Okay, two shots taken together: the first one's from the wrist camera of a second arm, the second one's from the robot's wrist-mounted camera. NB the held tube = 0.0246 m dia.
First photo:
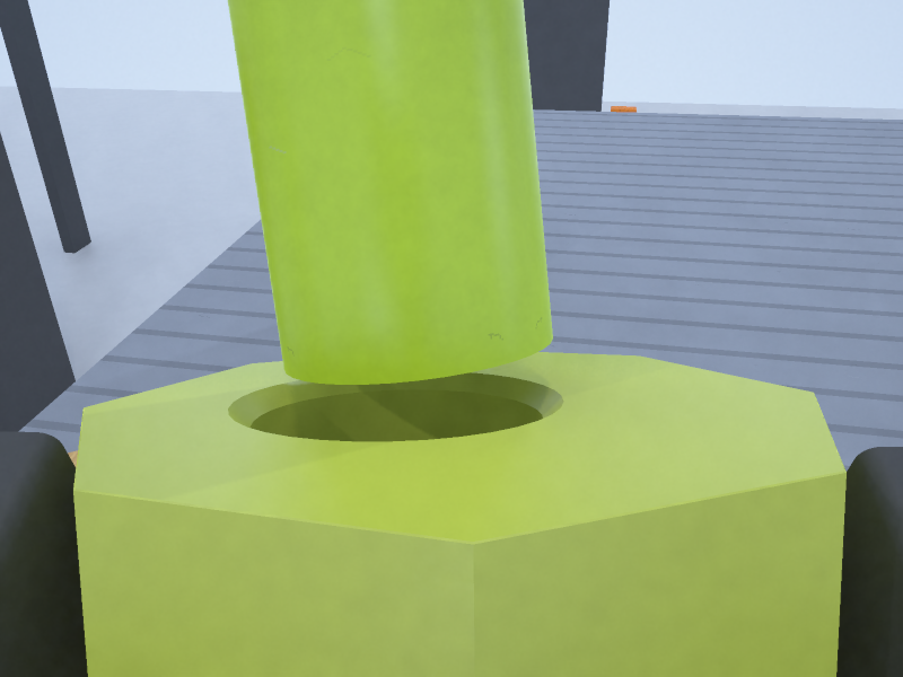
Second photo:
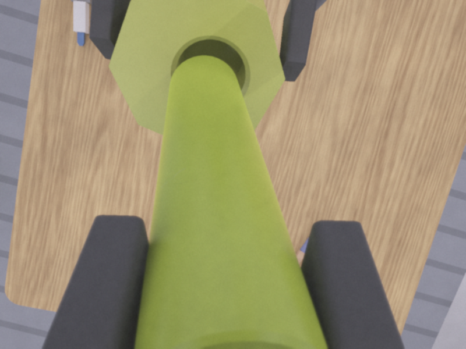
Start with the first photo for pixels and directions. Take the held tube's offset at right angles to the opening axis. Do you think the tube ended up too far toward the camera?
No
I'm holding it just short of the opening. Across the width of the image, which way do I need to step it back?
To the left.
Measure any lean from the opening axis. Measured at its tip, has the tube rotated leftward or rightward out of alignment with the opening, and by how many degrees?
Rightward, 6°
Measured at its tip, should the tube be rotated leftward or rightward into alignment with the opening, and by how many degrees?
Leftward, 6°
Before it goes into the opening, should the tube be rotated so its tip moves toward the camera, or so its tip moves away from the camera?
It should be rotated so its tip moves toward the camera.
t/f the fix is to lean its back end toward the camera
false
